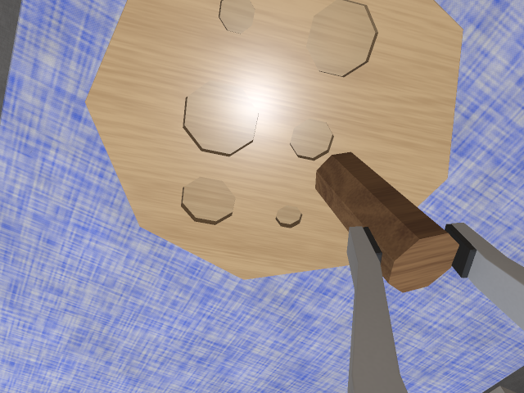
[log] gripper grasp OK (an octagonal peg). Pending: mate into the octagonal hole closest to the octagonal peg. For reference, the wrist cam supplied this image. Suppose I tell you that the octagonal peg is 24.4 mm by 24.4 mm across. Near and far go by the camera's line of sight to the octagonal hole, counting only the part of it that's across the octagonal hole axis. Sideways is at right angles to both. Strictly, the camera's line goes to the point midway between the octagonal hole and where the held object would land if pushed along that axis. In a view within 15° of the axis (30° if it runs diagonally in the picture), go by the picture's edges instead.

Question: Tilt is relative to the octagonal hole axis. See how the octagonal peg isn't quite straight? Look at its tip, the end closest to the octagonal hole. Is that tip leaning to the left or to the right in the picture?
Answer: Left

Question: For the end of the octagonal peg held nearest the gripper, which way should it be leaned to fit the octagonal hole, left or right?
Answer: left

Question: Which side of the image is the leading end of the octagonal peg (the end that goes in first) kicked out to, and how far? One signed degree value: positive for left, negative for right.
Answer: 11°

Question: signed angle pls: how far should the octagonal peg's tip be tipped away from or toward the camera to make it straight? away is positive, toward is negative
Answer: +11°

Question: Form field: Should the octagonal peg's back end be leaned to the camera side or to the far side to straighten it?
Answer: The back end should be leaned 11° to the camera side.

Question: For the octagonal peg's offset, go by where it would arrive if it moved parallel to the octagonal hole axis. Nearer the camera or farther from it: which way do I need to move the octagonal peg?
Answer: Nearer the camera.

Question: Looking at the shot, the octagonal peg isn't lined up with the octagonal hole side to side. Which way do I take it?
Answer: Left
